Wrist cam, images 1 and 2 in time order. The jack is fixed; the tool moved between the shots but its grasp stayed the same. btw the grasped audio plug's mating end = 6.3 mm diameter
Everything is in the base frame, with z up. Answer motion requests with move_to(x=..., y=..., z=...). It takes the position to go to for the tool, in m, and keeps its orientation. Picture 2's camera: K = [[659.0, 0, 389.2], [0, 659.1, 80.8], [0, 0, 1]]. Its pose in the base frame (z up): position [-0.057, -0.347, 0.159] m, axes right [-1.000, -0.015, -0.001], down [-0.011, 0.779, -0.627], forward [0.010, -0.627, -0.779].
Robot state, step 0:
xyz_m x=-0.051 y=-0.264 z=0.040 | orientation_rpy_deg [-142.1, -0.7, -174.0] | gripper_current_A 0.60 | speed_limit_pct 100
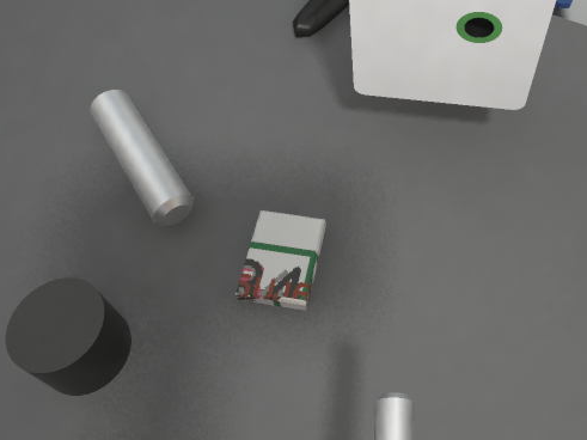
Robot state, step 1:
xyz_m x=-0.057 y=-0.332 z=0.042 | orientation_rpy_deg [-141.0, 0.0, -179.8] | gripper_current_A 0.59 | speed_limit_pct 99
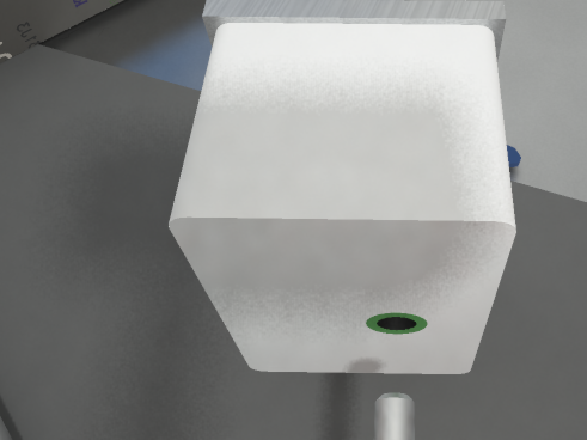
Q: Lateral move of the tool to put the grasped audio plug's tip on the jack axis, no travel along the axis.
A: move_to(x=-0.057, y=-0.332, z=0.042)
